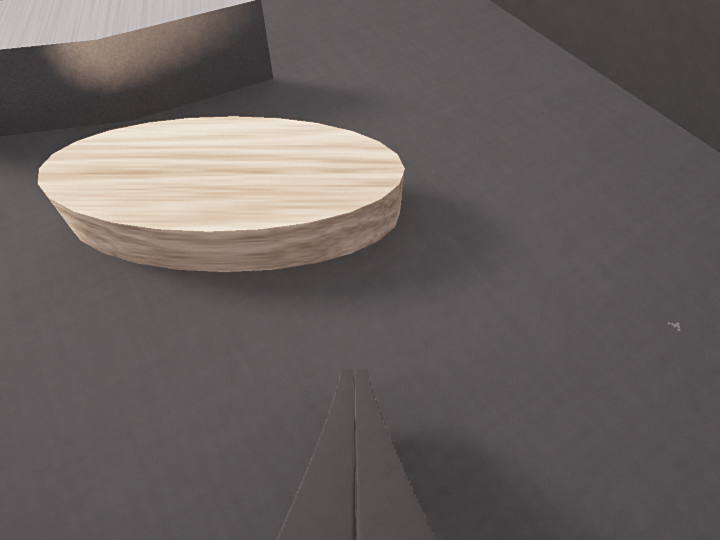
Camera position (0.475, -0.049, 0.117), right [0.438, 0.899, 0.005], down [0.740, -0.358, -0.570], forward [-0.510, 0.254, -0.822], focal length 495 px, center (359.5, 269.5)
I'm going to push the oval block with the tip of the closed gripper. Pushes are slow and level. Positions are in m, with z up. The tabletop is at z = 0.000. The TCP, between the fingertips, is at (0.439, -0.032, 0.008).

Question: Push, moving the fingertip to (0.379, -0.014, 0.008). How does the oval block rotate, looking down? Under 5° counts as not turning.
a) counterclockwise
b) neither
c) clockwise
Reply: a

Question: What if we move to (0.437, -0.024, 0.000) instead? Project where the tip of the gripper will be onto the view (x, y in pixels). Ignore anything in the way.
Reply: (380, 391)

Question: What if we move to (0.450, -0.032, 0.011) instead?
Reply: (375, 438)

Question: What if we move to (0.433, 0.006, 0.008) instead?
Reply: (478, 314)
